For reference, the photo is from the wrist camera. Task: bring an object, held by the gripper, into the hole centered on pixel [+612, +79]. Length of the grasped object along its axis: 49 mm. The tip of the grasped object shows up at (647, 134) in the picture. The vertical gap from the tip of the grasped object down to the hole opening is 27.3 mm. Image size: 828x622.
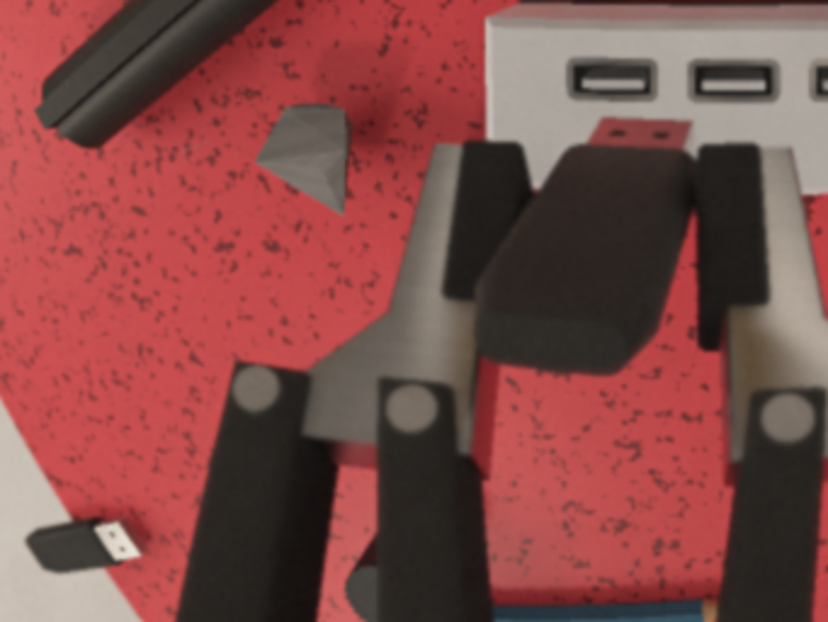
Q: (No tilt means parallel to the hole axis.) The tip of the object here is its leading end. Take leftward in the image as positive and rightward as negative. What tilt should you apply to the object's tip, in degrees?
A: 4°
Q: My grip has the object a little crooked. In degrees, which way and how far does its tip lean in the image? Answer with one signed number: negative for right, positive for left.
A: -4°
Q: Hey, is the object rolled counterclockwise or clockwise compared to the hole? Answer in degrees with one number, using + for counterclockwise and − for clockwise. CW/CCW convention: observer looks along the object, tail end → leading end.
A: 0
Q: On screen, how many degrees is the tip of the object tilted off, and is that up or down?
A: 9°, up
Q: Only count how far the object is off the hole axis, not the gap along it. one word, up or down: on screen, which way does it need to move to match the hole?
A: up
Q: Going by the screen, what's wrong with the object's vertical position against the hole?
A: It's low
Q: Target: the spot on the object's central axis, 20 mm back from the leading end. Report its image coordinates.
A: (616, 200)
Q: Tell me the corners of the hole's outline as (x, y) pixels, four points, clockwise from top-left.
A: (573, 63), (651, 65), (651, 95), (573, 93)
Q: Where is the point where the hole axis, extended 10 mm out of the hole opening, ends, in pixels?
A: (603, 91)
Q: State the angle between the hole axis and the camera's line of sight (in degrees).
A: 12
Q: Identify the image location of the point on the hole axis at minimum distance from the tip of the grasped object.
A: (584, 115)
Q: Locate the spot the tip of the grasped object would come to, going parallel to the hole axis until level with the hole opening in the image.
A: (664, 94)
